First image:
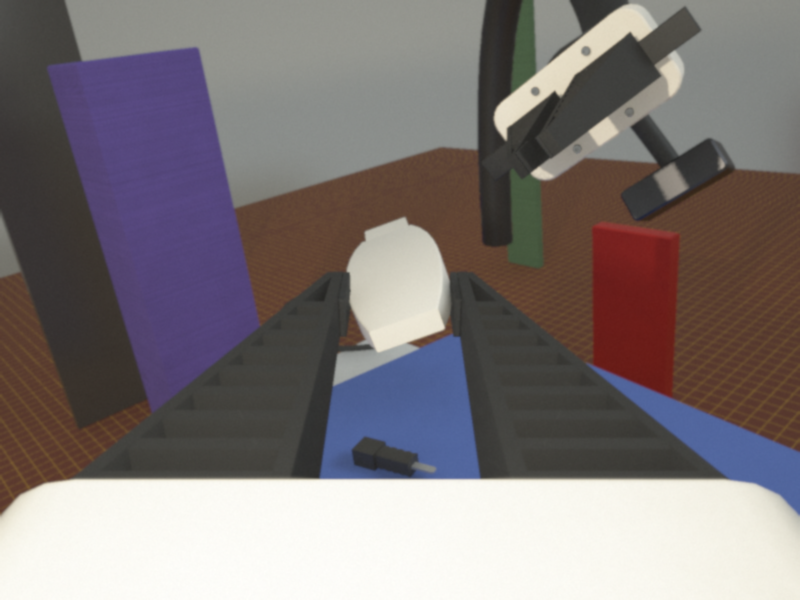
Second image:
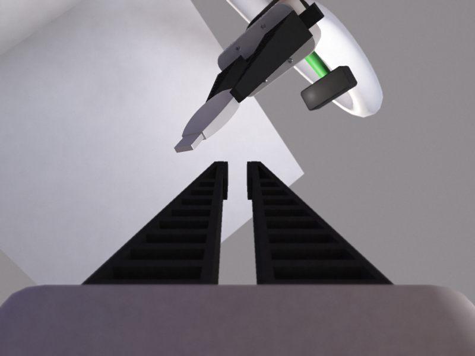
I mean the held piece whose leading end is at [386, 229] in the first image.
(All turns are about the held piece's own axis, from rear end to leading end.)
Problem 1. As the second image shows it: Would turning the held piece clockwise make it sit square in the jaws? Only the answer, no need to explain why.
No
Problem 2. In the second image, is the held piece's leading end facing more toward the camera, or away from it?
Toward
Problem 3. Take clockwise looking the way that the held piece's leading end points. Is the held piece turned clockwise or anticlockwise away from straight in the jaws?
Anticlockwise
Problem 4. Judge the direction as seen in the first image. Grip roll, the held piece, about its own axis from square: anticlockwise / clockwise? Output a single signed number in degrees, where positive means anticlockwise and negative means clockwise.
19
